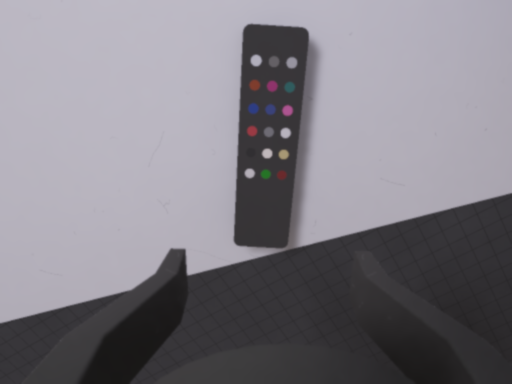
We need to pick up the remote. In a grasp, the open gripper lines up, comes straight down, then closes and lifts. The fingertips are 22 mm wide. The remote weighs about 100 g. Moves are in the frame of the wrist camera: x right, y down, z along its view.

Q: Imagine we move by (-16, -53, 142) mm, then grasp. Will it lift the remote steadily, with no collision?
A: No.
